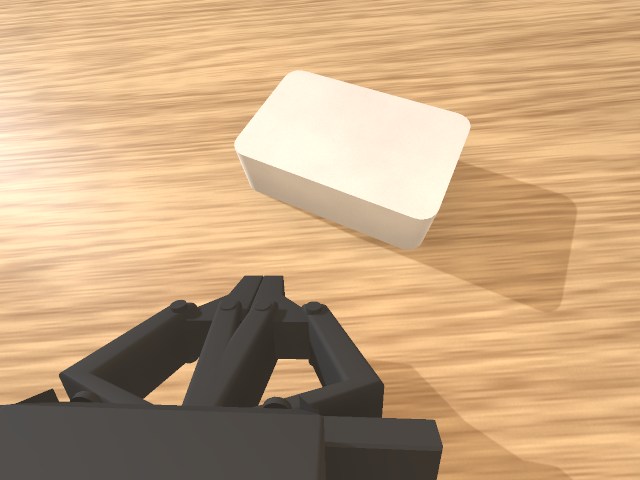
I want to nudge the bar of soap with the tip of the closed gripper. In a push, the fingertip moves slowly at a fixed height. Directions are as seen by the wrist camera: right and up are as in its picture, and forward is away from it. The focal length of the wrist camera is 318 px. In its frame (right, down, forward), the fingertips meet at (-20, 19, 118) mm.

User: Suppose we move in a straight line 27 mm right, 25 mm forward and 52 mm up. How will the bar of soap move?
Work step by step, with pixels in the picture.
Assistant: The push goes from (265, 291) to (333, 166).
In the picture, it goes mostly up.
The center of mass is at (350, 154). Projected to the push's height, it's at (350, 144).
The push's line passes through the center of mass.
Pushing up, through the center of mass, slides it with almost no turn.
Answer: It slides along with almost no turn.

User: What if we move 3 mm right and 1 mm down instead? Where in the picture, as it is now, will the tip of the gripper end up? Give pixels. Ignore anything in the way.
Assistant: (272, 294)

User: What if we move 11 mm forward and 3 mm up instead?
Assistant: (270, 279)
